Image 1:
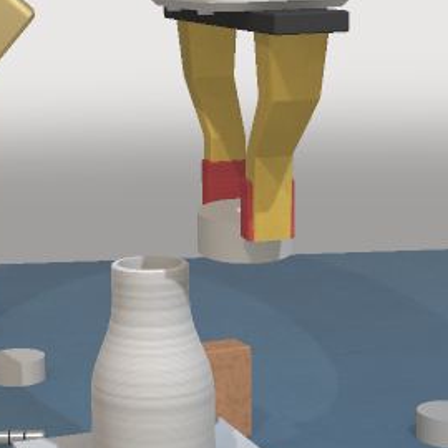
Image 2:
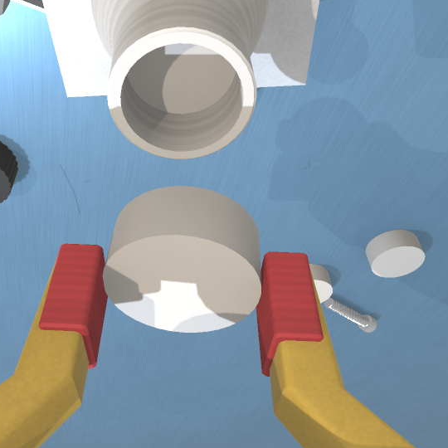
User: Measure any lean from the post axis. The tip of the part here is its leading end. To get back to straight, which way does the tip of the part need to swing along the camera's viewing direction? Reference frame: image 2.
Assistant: Toward the camera
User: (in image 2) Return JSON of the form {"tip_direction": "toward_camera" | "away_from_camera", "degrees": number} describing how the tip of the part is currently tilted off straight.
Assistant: {"tip_direction": "away_from_camera", "degrees": 2}
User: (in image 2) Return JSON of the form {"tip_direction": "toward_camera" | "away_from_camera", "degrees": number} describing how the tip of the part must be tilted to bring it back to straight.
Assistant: {"tip_direction": "toward_camera", "degrees": 2}
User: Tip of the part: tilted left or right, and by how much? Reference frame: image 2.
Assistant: Right by 6°
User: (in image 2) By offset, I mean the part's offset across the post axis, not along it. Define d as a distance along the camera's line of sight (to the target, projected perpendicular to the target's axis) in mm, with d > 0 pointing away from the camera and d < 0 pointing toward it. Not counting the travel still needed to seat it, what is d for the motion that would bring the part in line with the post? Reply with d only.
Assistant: -33.6
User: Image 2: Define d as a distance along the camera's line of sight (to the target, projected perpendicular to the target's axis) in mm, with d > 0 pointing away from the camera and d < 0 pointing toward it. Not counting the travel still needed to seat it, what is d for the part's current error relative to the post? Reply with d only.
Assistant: 33.6
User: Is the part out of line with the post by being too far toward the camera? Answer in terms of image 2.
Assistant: No
